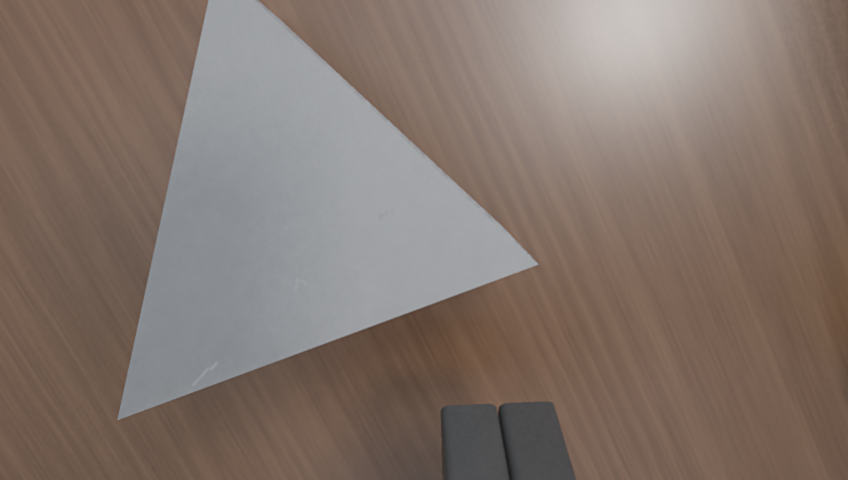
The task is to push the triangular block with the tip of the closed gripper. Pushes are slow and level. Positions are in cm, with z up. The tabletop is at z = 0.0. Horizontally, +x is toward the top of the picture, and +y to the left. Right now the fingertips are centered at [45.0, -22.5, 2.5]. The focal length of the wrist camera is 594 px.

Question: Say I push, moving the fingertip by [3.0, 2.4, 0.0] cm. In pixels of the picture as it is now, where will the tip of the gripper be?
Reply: [335, 262]

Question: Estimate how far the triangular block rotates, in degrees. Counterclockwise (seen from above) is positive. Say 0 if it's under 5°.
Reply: 0
